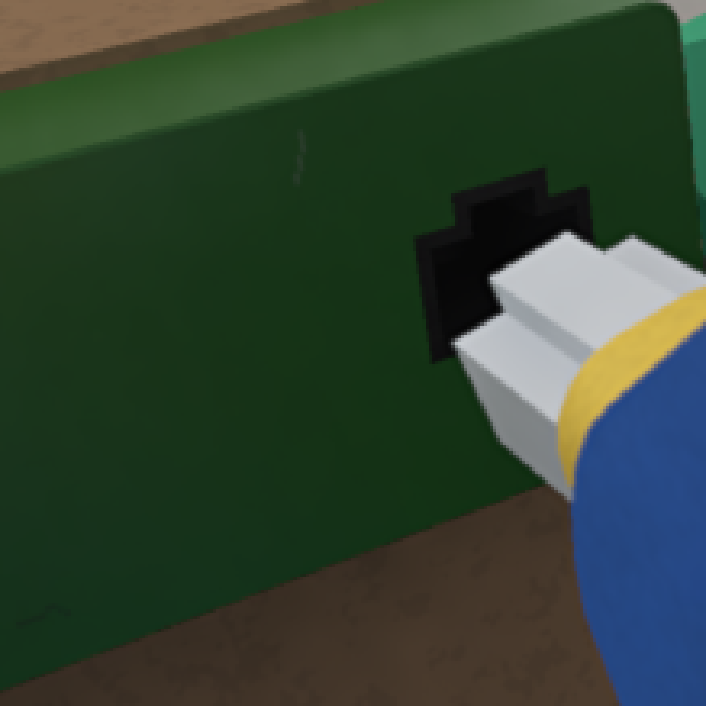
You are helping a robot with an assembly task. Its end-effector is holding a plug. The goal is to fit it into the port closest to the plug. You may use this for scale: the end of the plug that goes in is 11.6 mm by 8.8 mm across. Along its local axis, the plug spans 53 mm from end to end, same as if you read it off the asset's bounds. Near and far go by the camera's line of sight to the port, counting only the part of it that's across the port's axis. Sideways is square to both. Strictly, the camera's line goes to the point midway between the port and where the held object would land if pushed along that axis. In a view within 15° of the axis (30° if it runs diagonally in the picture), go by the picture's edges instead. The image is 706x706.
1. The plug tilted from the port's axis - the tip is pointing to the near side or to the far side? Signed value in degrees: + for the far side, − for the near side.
7

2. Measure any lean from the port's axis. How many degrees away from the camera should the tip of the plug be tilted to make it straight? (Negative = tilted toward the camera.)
-7°

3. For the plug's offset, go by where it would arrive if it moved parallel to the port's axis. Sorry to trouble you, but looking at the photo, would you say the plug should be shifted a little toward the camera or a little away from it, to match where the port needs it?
away

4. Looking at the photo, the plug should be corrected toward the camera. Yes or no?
No

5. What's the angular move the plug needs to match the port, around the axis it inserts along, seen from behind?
17 degrees clockwise

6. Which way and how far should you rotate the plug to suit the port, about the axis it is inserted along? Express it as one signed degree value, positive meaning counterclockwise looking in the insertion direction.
-17°

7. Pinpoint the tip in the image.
(564, 337)

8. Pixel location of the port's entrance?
(510, 273)

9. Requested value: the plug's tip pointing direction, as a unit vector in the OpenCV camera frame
[-0.37, -0.23, 0.90]

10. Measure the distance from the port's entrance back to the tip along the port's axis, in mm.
26.5

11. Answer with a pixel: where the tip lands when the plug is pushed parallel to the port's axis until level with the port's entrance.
(344, 237)

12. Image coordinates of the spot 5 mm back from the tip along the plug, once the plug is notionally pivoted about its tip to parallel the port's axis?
(616, 361)
